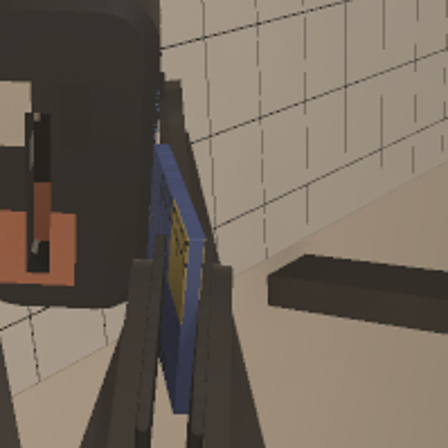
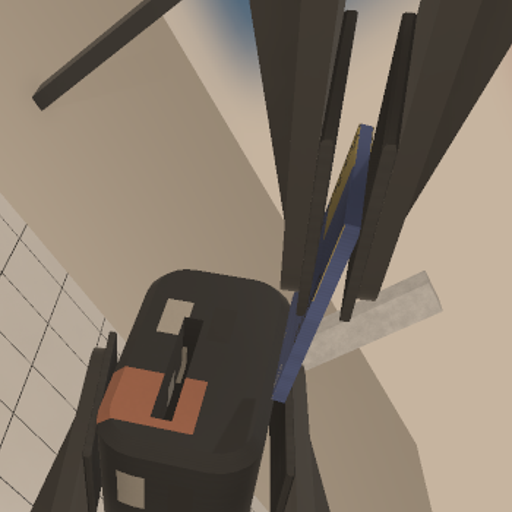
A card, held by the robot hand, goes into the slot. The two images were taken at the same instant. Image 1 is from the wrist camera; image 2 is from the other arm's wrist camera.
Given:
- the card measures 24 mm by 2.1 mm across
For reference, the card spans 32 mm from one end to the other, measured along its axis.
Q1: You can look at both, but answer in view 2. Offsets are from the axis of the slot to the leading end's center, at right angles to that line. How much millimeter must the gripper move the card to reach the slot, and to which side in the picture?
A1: 18 mm to the left
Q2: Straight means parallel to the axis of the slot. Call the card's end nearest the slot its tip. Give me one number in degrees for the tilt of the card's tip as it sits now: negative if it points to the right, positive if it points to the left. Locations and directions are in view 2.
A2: +7°
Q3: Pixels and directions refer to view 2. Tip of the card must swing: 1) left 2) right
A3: 2
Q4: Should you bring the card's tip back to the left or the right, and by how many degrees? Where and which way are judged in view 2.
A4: The right, 7°
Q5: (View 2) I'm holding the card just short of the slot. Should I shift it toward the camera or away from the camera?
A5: I should shift it away from the camera.
